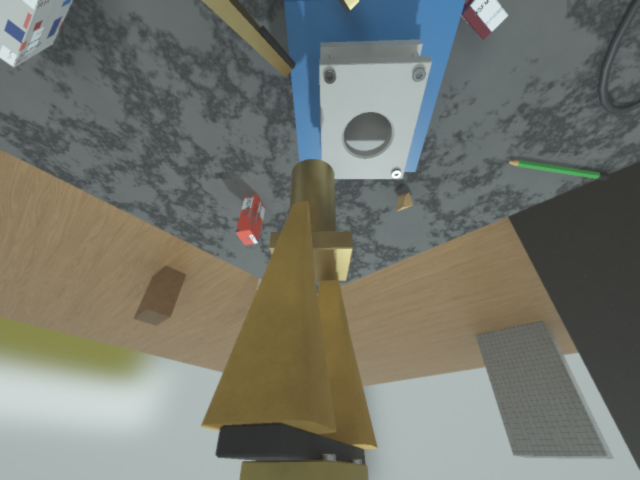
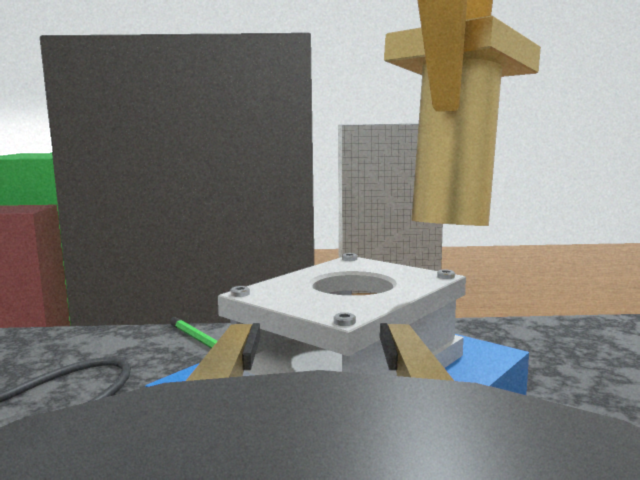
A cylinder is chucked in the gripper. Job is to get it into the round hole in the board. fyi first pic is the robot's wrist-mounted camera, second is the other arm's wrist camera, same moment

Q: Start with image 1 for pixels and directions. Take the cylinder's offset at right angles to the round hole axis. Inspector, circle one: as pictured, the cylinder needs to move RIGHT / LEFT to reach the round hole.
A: Right
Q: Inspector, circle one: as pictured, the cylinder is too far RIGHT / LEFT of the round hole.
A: Left
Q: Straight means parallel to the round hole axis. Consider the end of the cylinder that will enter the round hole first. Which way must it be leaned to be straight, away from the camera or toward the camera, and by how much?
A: Away from the camera, 9°
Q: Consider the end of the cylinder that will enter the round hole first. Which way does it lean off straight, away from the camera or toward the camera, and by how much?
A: Toward the camera, 9°
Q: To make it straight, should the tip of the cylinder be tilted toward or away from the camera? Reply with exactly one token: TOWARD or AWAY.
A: AWAY
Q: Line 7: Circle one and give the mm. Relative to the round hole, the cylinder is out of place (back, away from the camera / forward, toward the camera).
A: Back, away from the camera, 7.6 mm
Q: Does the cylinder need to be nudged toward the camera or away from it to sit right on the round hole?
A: Toward it
